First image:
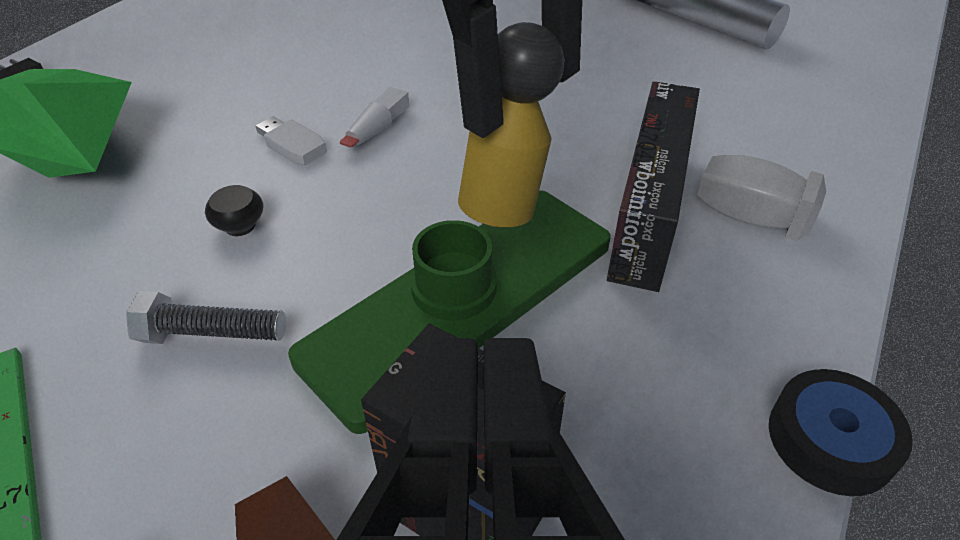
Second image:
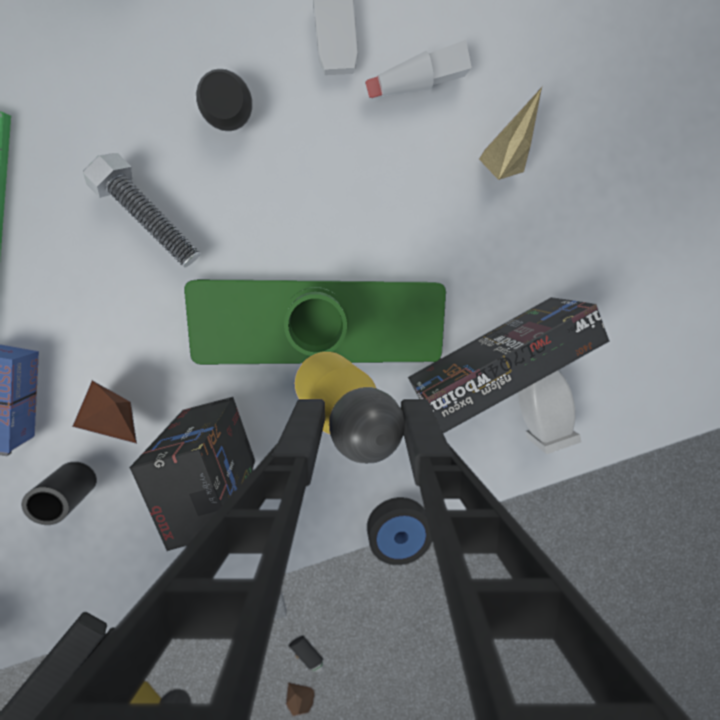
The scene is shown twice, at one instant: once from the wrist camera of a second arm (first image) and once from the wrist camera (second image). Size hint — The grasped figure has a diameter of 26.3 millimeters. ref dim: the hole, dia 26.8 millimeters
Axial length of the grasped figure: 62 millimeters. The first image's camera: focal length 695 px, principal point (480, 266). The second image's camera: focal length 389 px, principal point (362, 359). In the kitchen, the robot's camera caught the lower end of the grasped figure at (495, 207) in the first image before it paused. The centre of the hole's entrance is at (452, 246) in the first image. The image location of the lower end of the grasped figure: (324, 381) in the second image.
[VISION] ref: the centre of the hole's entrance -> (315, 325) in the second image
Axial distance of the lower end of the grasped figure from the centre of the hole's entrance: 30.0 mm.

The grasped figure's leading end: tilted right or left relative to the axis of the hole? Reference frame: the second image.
Left

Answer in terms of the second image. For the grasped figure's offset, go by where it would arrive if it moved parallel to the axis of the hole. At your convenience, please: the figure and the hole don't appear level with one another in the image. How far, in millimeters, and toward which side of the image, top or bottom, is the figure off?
Toward the bottom, 20 mm
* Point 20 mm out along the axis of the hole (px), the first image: (450, 207)
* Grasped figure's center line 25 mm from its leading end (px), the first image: (509, 140)
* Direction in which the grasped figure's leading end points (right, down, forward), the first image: [-0.16, 0.80, 0.57]
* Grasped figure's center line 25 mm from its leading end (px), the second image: (342, 399)
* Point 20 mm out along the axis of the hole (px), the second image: (315, 332)
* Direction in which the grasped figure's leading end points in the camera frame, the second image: [-0.35, -0.21, 0.91]
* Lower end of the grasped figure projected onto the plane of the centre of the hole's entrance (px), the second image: (323, 364)
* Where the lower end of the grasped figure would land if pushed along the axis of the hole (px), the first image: (494, 268)

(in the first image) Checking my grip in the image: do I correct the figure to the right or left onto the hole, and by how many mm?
Left, 16 mm

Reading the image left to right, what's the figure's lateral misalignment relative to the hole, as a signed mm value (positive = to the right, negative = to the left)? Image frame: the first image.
+16 mm

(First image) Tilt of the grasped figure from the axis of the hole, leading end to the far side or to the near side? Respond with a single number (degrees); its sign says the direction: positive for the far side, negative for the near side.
-10

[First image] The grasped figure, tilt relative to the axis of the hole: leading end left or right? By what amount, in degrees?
Left, 10 degrees

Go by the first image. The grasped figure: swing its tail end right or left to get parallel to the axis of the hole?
Left
